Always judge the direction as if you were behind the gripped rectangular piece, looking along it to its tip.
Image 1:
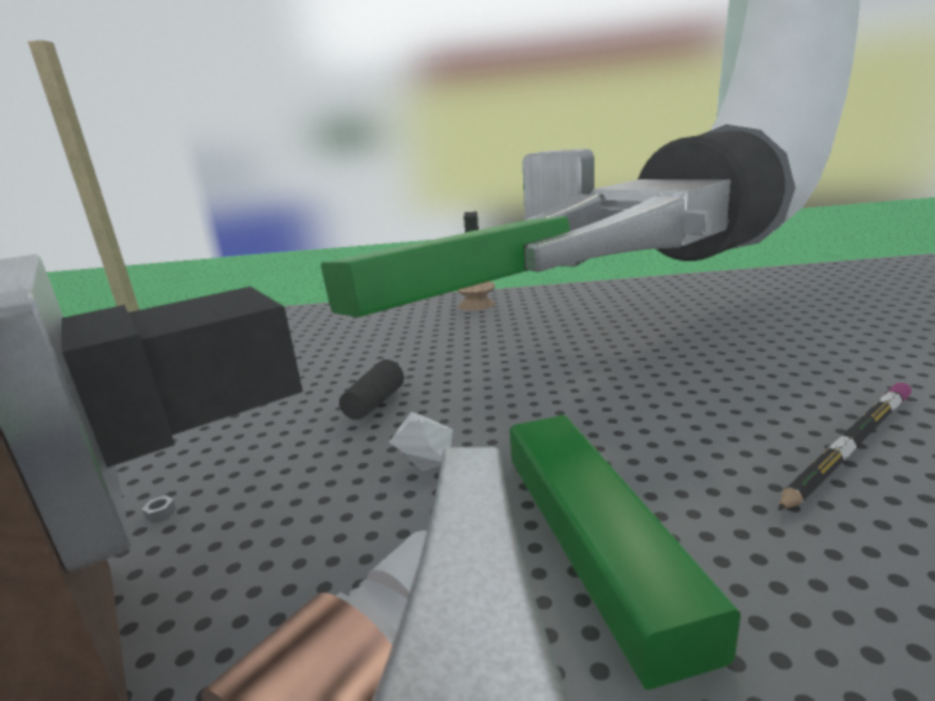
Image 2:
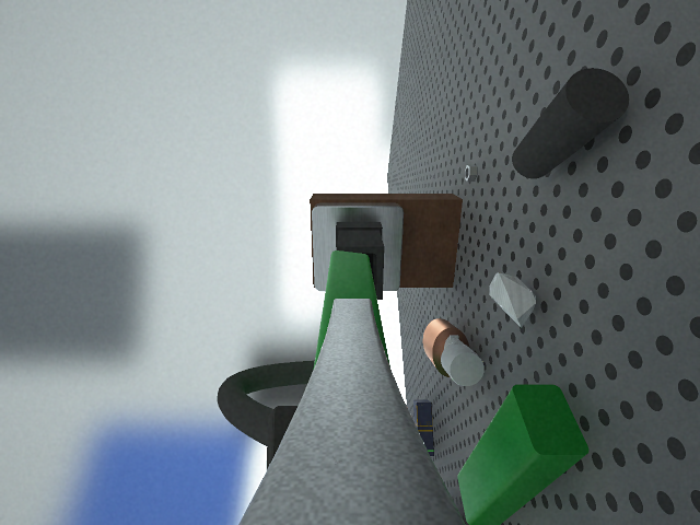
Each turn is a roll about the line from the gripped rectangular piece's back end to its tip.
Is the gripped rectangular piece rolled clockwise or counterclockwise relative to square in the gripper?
clockwise
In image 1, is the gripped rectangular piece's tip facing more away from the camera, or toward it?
toward
